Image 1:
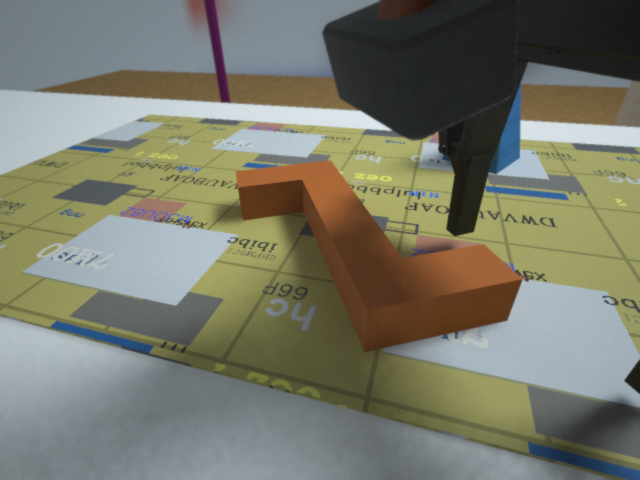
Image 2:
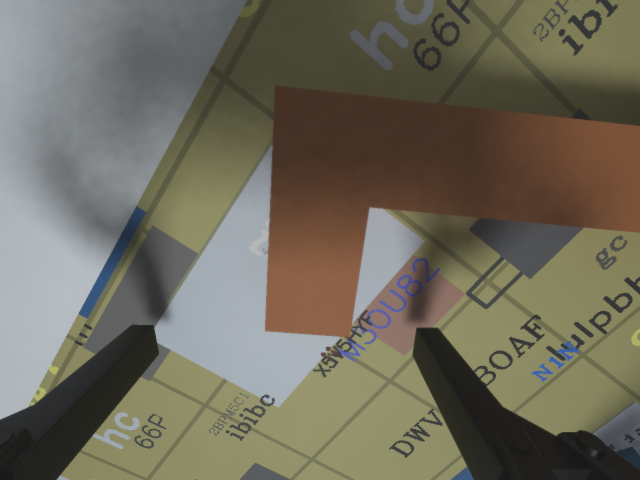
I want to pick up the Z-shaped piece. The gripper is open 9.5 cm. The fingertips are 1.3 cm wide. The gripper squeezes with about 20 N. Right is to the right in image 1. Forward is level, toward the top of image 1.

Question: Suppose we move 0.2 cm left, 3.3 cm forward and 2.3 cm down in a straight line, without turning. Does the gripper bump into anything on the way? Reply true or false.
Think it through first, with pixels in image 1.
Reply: Path of the gripper's tip: (531, 288) to (487, 279)
Height above the table: 1.1 cm to -1.2 cm
After 1.9 cm, a finger hits the table at (434, 230).
Answer: true
